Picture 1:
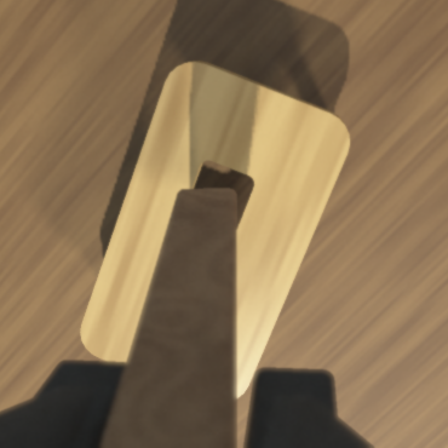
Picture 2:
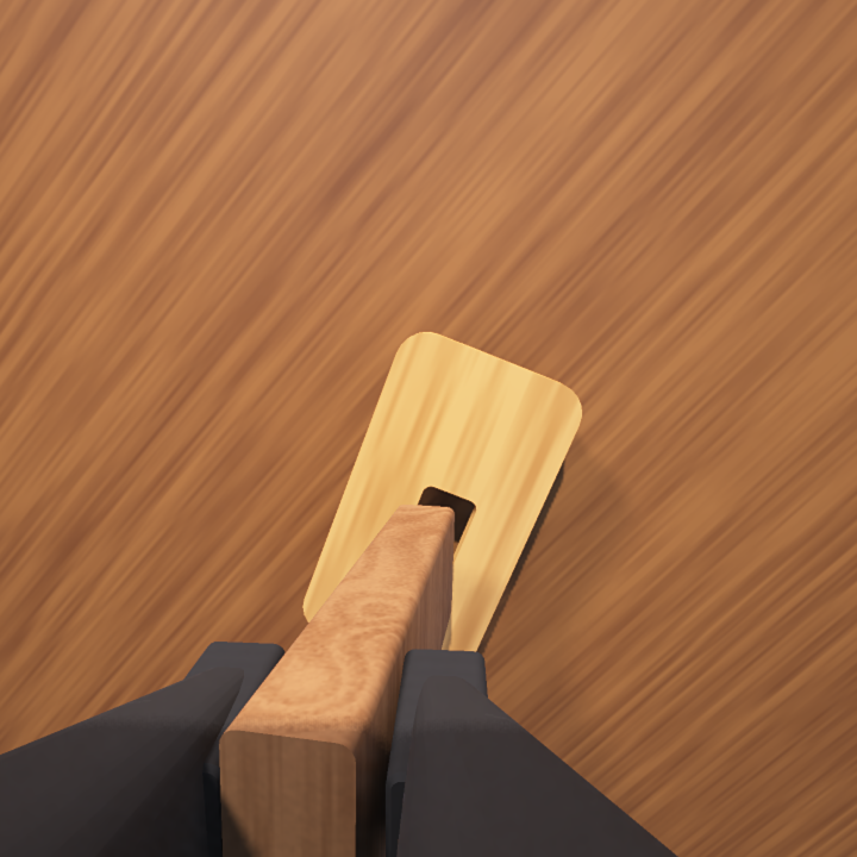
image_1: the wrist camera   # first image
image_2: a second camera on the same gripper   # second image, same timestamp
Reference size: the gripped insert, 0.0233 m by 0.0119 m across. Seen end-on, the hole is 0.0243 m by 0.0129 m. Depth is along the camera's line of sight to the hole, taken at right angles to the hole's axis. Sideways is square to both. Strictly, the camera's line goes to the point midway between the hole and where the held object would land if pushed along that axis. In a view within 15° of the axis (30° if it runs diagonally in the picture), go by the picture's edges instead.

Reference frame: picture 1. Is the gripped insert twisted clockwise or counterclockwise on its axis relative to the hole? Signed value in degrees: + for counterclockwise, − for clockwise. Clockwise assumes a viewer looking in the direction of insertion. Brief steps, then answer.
Across its tip, its midline runs from (178, 243) to (236, 242)
Matched to the hole, that would run from (179, 233) to (235, 251)
So it's rolled about 20° counterclockwise
Final answer: 20
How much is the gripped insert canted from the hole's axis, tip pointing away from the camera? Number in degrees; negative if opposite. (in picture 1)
0
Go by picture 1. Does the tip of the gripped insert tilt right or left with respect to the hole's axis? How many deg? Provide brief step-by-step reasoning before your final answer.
Tip at (207, 242)
50 mm back along its center line: (186, 422)
If it were straight, that would be at (135, 400)
The difference has a component of 55.5 px right
At about 8.49 px/mm, that's 55.5 / 8.49 = 6.5 mm
Its tail end leans asin(6.5 / 50) = 7° that way, so its tip points left
Final answer: 7 degrees left
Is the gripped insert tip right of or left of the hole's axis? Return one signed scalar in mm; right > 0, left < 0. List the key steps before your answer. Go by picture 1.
Tip at (207, 242), hole at (211, 216)
Gap along the axis ≈ 12.8 mm
Pushed straight in, it lands at (217, 221)
Its miss has a component of 7.1 px right
Scale that way ≈ 4.43 px/mm
Offset = 7.1 / 4.43 = 1.6 mm
Final answer: 1.6
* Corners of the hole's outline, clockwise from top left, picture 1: (202, 157), (257, 178), (219, 273), (167, 253)
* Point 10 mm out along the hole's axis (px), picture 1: (203, 232)
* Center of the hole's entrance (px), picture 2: (432, 541)
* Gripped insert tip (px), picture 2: (424, 560)
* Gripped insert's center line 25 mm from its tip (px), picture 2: (398, 617)
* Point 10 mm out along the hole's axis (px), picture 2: (431, 560)
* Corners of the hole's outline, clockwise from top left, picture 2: (425, 483), (479, 504), (439, 596), (388, 576)
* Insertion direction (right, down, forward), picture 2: [0.04, -0.20, 0.98]
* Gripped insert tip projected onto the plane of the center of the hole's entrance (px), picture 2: (427, 536)
